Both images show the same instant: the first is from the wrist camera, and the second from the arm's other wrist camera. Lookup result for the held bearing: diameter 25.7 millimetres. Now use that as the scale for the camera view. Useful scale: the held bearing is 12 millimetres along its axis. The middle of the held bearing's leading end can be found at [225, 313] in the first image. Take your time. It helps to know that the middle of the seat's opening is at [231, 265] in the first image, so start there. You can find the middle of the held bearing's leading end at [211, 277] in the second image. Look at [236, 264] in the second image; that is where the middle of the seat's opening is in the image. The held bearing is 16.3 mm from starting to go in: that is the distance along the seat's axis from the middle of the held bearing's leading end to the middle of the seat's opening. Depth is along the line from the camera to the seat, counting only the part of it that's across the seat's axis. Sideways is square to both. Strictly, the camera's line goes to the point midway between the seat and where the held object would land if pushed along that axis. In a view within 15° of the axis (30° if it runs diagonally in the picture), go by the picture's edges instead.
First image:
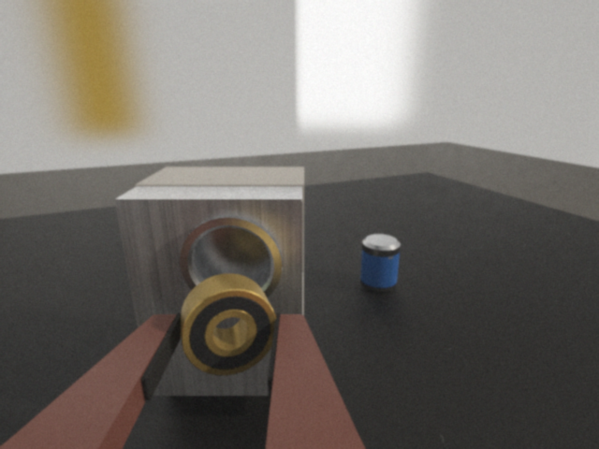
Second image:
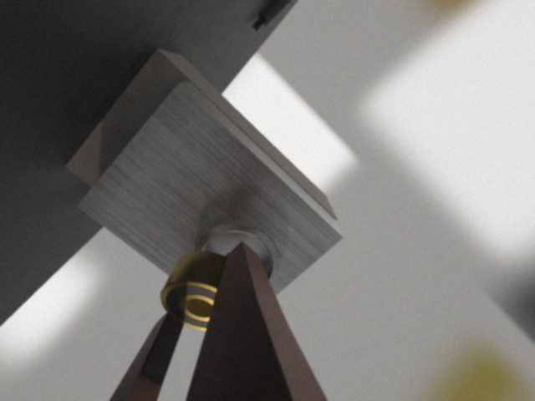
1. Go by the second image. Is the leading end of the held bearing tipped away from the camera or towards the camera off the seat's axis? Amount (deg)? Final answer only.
19° towards
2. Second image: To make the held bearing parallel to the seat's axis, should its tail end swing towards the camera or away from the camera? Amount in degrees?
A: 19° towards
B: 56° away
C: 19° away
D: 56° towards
A
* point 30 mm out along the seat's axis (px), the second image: [225, 317]
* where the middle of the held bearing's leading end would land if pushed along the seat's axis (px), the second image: [218, 253]
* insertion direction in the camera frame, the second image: [0.00, -0.34, 0.94]
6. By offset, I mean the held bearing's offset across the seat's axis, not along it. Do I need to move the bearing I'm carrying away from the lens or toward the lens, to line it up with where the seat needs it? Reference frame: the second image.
I need to move it away from the lens.
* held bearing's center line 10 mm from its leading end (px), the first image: [230, 330]
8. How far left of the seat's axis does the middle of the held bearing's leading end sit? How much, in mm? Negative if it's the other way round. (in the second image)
+7.3
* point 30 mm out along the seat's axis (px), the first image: [209, 318]
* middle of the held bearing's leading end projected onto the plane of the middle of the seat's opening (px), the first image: [235, 286]
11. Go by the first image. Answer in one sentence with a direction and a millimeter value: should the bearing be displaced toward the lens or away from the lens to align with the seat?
It should be displaced 7.0 mm toward the lens.
